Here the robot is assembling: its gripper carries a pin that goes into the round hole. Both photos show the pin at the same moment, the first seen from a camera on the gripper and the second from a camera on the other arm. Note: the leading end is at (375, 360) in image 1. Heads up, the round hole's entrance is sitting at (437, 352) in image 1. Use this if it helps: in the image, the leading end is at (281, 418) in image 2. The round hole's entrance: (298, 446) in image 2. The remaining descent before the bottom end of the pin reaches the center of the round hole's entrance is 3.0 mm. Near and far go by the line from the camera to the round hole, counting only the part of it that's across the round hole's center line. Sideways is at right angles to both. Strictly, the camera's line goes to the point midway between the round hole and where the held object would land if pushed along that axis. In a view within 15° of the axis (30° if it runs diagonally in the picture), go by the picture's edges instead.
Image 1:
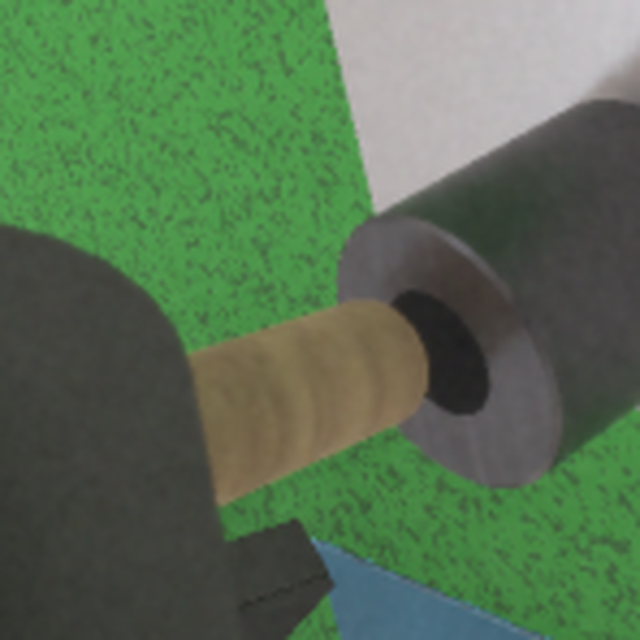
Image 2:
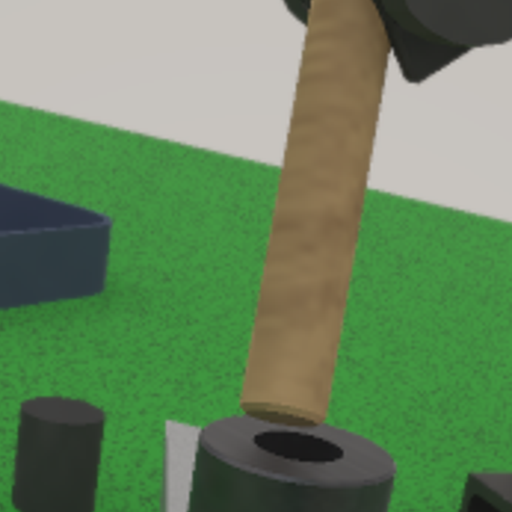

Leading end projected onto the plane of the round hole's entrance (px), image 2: (276, 448)
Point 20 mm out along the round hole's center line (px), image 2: (335, 240)
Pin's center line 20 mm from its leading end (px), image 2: (317, 214)
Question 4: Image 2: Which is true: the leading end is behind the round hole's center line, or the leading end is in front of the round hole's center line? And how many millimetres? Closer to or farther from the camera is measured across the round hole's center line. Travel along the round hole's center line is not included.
2.0 mm in front
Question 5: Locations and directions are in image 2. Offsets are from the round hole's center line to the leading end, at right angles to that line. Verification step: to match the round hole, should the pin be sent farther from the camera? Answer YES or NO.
YES
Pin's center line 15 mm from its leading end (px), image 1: (261, 405)
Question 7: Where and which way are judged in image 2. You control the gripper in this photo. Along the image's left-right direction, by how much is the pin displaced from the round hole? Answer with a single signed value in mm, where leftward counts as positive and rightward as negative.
+2.1 mm
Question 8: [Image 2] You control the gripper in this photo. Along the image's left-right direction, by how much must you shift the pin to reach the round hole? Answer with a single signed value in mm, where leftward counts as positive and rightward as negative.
-2.1 mm
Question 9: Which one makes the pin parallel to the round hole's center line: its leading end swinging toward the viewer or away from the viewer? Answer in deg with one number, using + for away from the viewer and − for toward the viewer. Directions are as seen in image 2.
26
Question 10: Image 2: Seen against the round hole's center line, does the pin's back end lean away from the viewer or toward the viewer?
Away
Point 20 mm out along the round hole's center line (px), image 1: (217, 492)
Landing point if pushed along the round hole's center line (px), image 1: (405, 341)
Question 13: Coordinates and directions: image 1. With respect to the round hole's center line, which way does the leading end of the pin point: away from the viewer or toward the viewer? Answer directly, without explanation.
Away
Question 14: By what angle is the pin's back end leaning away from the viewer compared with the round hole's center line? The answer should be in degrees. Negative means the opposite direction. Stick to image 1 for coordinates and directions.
-25
